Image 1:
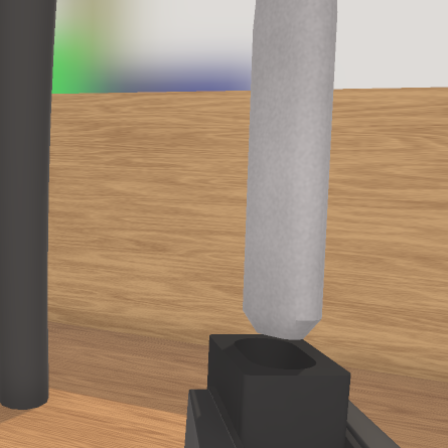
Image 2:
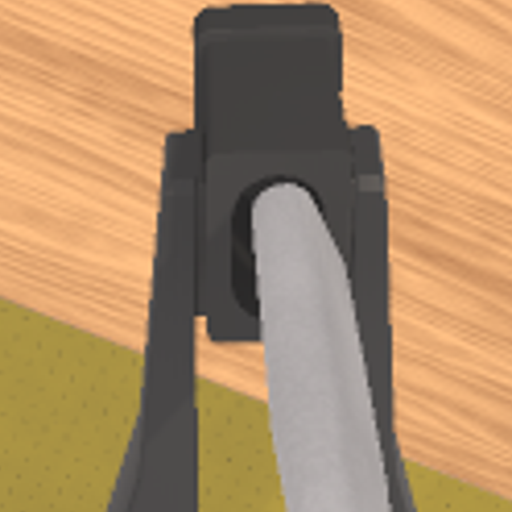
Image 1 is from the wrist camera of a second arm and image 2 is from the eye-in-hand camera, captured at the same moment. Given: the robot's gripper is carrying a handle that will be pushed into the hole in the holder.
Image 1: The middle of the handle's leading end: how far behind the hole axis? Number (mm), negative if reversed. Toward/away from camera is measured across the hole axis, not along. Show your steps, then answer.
Image 1: leading end at (279, 335), hole at (272, 352)
Image 2: leading end at (297, 231), hole at (277, 250)
Let g be the gap along the axis, d the offset away from image 1's camera, and s the offset to the right in image 1
s ≈ 1.0 mm
In image 1 it looks 3.3 mm out along the axis: 0.96 g + 0.27 d = 3.3
In image 2 it looks -2.0 mm out along the axis: 0.47 g - 0.8 d + 0.37 s = -2.0
Solving: g = 2.2 mm, d = 4.3 mm
Final answer: 4.3
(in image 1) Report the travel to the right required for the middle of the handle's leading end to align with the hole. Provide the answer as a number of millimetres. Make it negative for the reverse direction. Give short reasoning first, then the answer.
Leading end at (279, 335), hole at (272, 352)
Gap along the axis ≈ 2.3 mm
Pushed straight in, it lands at (278, 346)
Its miss has a component of 5.5 px to the right
Scale that way ≈ 5.69 px/mm
Offset = 5.5 / 5.69 = 1.0 mm
Final answer: -1.0
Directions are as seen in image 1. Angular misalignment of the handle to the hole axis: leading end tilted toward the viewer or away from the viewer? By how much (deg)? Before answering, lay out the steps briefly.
If it were straight, the handle would be seen about 76° from end-on
It's seen about 80° from end-on
Its tail end leans 80 - 76 = 4° away from the viewer, so its leading end points toward the viewer
Final answer: 4° toward
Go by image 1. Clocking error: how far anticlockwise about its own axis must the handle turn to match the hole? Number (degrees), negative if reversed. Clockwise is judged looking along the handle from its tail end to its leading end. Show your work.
Across its leading end, its midline runs from (260, 330) to (300, 339)
Matched to the hole, that would run from (271, 330) to (288, 340)
So it's rolled about 27° anticlockwise
Final answer: -27
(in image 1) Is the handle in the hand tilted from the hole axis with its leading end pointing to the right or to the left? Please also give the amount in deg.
1° right
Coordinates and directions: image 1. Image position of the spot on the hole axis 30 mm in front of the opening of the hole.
(283, 185)
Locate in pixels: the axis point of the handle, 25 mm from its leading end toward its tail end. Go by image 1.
(285, 200)
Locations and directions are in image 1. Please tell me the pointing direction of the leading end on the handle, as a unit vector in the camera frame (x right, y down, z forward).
[-0.01, 0.99, 0.11]
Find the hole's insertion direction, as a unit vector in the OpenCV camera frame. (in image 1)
[0.00, 0.98, 0.18]
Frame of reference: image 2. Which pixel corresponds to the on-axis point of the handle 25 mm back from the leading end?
(310, 320)
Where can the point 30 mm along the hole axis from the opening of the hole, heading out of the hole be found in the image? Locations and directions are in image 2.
(288, 375)
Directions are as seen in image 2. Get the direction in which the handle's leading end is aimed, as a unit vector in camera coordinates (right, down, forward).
[0.04, -0.56, 0.83]
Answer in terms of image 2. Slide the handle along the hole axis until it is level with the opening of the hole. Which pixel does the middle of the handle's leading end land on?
(296, 223)
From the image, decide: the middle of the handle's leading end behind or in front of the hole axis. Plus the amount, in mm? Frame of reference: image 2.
3.4 mm in front
